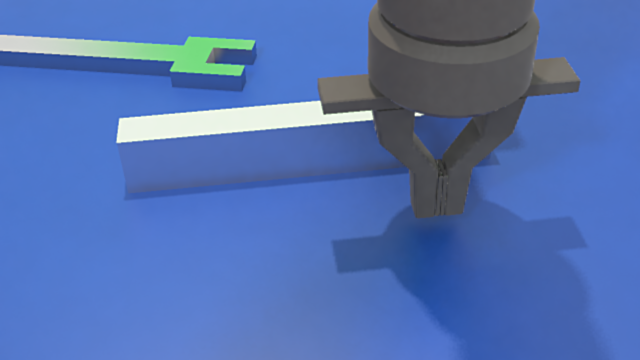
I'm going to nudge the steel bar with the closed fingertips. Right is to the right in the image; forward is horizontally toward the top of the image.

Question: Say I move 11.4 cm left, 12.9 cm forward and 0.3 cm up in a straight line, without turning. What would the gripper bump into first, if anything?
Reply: The steel bar
